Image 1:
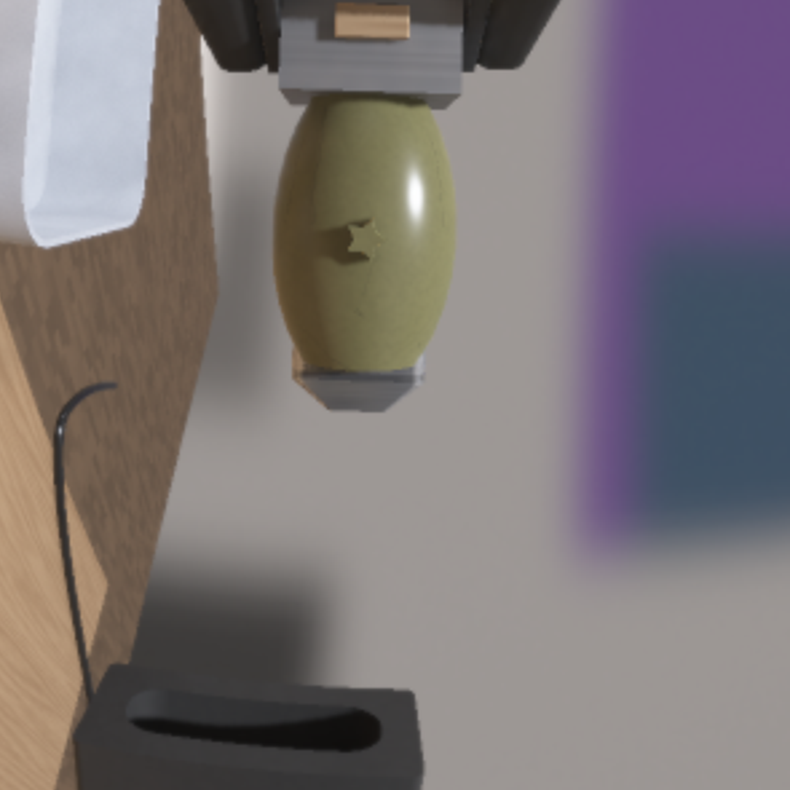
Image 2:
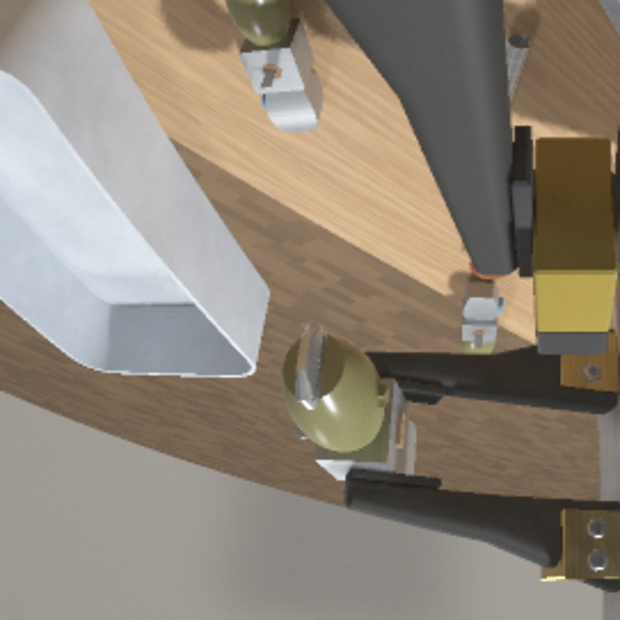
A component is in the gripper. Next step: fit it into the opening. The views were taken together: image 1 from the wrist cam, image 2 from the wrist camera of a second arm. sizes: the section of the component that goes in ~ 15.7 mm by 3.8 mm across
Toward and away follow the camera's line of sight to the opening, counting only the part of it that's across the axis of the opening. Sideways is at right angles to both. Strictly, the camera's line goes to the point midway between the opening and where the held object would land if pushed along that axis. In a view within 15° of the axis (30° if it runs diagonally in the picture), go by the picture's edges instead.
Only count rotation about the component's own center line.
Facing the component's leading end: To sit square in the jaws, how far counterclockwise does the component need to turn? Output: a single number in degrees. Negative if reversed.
0
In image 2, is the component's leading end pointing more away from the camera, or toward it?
toward
